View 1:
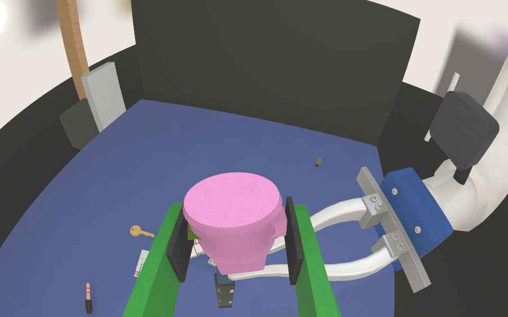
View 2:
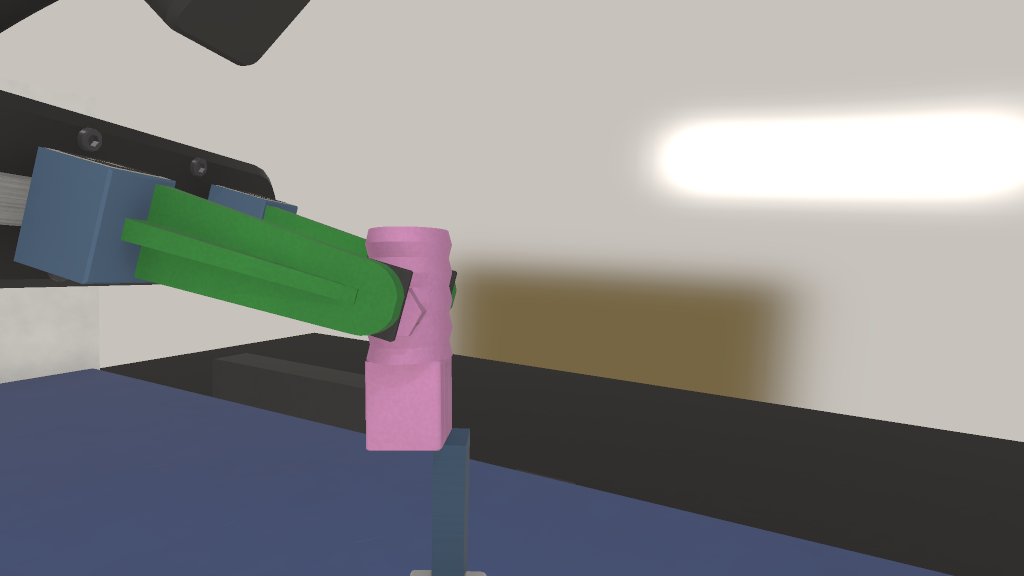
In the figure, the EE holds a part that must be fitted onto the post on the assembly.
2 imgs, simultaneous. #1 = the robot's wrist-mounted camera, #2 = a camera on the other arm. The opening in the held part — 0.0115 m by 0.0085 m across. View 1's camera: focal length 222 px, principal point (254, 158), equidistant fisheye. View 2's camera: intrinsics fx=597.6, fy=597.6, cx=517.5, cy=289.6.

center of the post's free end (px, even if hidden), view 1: (224, 241)
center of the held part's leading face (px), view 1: (240, 255)
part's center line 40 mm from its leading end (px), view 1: (233, 212)
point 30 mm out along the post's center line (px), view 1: (225, 206)
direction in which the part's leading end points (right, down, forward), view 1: [0.00, 0.69, 0.72]
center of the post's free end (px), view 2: (452, 436)
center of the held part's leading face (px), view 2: (411, 438)
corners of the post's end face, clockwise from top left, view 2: (439, 427), (470, 428), (466, 445), (433, 444)
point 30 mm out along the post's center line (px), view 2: (454, 314)
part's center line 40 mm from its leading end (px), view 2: (409, 266)
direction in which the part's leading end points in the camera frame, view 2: [0.01, 1.00, 0.03]
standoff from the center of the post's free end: 2 mm
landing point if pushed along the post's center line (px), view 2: (411, 445)
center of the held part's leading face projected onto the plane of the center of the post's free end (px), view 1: (240, 257)
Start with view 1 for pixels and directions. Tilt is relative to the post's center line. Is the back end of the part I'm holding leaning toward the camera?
Yes.
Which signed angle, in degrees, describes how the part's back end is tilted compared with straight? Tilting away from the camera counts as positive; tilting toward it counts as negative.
-4°
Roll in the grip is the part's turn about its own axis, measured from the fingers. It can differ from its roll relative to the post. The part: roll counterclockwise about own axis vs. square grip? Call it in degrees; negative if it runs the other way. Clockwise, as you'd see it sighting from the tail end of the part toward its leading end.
+8
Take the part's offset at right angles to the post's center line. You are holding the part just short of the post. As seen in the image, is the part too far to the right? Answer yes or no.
Yes
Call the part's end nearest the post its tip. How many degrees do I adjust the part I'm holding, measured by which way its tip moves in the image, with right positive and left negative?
-6°
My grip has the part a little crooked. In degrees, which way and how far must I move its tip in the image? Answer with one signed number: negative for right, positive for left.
6°
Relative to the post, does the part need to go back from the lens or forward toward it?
Back from the lens, 7 mm.
